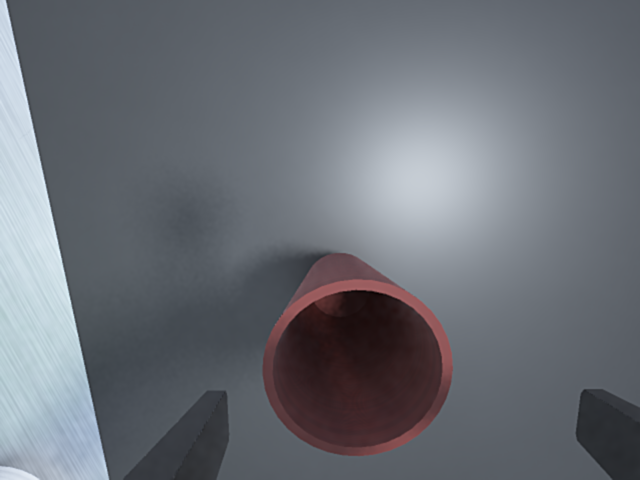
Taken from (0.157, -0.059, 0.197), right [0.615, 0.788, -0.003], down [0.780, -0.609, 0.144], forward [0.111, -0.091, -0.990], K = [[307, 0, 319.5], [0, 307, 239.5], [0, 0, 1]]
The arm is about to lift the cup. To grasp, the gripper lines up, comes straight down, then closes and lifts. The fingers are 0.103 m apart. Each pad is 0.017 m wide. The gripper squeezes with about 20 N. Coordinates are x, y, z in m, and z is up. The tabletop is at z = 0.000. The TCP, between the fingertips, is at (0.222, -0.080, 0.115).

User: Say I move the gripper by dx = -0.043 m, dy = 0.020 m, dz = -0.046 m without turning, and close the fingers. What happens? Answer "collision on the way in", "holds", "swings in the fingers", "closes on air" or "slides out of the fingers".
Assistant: slides out of the fingers

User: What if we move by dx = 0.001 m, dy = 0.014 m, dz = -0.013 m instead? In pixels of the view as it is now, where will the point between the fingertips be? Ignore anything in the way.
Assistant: (429, 365)

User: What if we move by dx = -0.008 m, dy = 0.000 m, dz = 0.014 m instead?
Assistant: (399, 430)
